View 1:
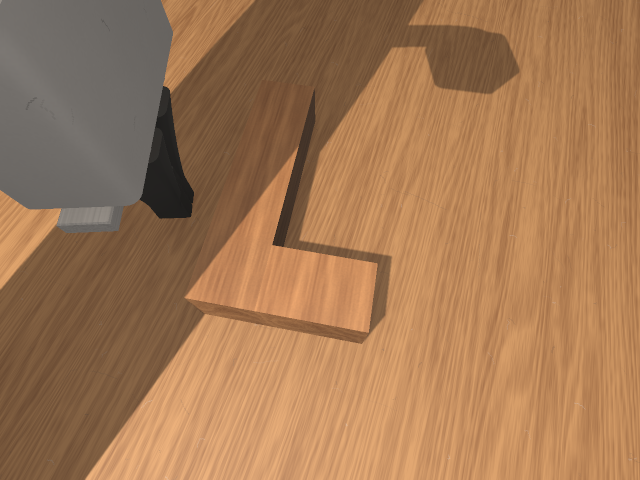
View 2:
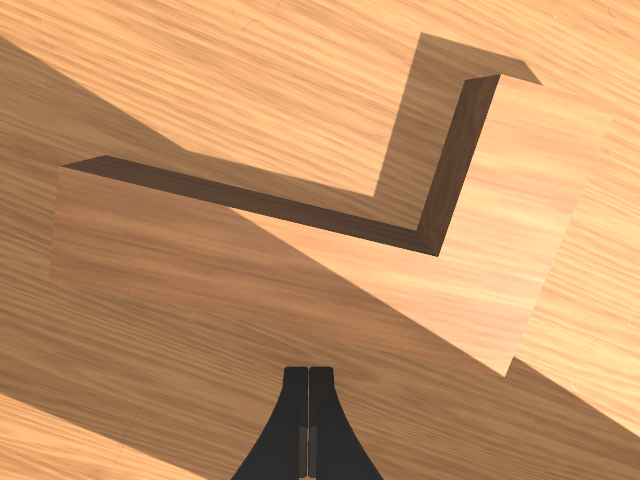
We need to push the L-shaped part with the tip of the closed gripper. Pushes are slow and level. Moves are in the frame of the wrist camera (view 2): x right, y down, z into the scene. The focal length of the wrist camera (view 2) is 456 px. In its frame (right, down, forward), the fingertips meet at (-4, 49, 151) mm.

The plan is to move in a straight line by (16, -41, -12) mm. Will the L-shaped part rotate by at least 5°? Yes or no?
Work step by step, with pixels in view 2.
The push goes from (308, 388) to (360, 267).
In view 2, it goes mostly up.
The center of mass is at (352, 241). Projected to the push's height, it's at (351, 236).
The push's line passes right of the center of mass.
Pushing up, right of the center of mass, turns it counterclockwise.
Answer: Yes
